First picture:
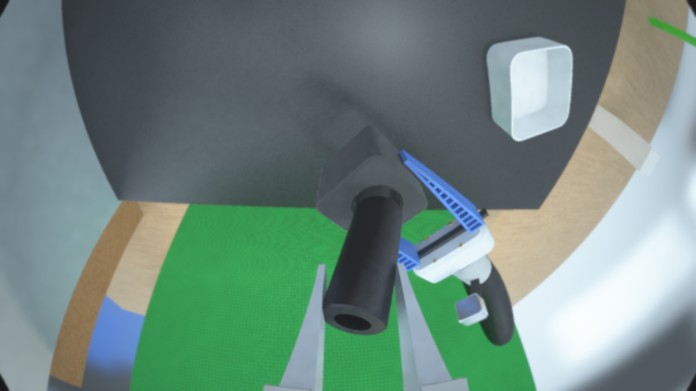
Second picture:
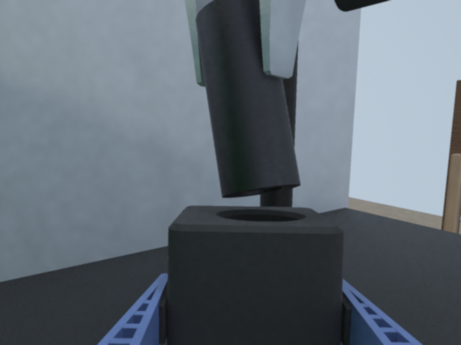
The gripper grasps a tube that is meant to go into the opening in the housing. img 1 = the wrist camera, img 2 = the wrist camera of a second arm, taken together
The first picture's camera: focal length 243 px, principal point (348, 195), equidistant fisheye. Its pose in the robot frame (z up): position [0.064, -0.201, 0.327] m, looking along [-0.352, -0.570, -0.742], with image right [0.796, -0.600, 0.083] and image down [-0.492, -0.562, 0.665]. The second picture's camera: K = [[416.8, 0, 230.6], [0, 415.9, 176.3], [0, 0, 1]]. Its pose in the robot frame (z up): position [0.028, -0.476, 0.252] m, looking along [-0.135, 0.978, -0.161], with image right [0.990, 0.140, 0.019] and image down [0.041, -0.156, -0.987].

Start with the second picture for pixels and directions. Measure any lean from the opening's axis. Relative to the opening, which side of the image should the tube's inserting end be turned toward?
Left
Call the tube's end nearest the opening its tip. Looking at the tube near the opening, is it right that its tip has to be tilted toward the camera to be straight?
No
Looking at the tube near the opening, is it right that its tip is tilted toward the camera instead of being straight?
Yes
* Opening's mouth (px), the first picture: (377, 206)
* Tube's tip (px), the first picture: (378, 215)
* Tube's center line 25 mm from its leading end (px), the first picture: (372, 242)
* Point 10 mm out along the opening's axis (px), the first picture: (378, 215)
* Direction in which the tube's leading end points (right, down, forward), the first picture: [0.24, -0.58, 0.78]
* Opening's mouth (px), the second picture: (260, 214)
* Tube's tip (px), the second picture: (261, 191)
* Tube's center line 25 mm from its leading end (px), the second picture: (251, 131)
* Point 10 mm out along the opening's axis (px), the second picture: (261, 190)
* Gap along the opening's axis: 9.5 mm
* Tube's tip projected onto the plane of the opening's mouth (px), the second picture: (260, 214)
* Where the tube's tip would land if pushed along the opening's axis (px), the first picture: (377, 206)
